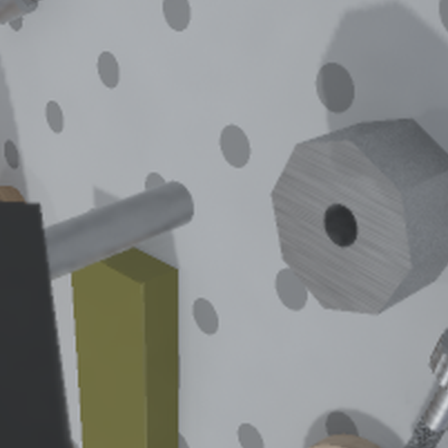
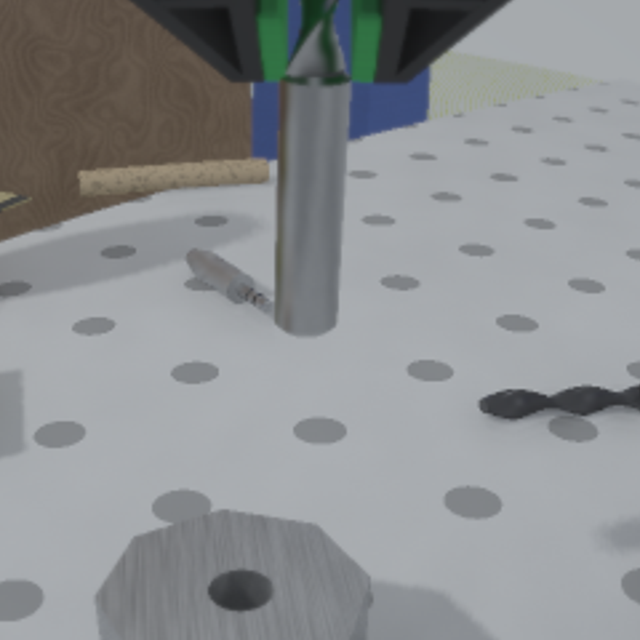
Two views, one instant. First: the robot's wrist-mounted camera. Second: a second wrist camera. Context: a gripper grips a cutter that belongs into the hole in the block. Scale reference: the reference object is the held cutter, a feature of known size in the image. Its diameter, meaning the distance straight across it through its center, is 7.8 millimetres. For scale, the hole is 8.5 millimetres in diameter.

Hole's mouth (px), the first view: [340, 225]
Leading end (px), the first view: [180, 201]
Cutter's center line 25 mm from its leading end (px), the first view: [65, 247]
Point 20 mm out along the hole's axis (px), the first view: [267, 257]
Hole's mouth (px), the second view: [241, 590]
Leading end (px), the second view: [305, 325]
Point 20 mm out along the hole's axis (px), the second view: [237, 457]
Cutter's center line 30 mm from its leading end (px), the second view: [314, 87]
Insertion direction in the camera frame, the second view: [0.00, 0.84, 0.54]
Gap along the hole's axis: 31 mm
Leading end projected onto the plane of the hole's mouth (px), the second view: [302, 534]
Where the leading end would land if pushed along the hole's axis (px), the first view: [303, 159]
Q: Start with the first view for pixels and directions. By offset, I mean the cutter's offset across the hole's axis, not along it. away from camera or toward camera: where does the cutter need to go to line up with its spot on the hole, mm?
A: toward camera, 3 mm
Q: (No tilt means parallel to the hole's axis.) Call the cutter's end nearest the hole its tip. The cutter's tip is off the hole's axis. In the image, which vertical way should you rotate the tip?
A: Down
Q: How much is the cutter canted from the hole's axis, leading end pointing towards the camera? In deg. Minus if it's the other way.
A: -4.3
